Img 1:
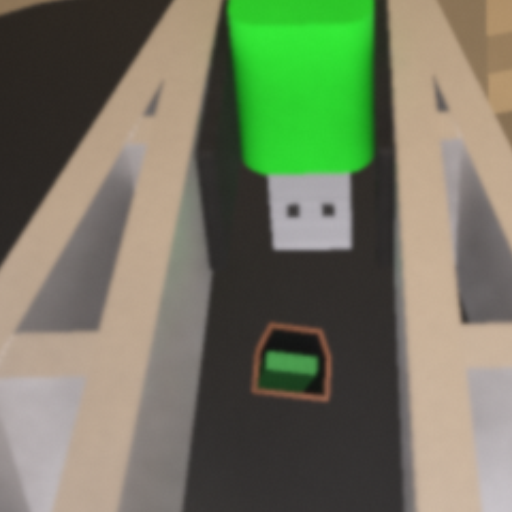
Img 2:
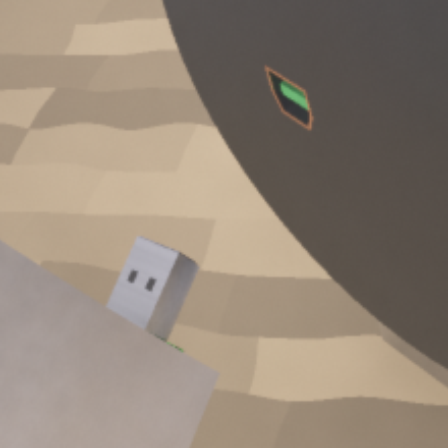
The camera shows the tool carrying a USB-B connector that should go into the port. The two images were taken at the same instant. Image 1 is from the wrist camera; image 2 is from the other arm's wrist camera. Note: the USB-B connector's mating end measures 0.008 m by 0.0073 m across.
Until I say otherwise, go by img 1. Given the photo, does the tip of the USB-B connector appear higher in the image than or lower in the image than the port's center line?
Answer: Higher

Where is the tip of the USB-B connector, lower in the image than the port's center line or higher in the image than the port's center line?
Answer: Higher

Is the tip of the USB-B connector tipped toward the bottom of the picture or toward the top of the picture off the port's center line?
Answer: Down

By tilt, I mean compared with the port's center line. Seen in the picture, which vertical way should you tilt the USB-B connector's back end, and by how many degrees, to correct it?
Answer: Down, 22°

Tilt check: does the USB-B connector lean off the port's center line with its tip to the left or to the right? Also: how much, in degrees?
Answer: Right, 15 degrees

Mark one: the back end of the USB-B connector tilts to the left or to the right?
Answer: left
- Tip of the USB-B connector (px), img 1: [313, 226]
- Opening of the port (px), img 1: [293, 361]
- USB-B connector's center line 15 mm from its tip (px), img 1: [308, 115]
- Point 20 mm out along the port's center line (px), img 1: [332, 307]
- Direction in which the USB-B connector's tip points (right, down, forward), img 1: [0.00, 0.82, 0.57]
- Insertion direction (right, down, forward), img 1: [-0.29, 0.52, 0.80]
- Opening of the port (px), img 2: [290, 99]
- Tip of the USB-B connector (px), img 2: [172, 251]
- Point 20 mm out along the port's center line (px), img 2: [188, 177]
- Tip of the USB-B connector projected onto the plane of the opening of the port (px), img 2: [316, 137]
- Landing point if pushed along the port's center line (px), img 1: [262, 315]
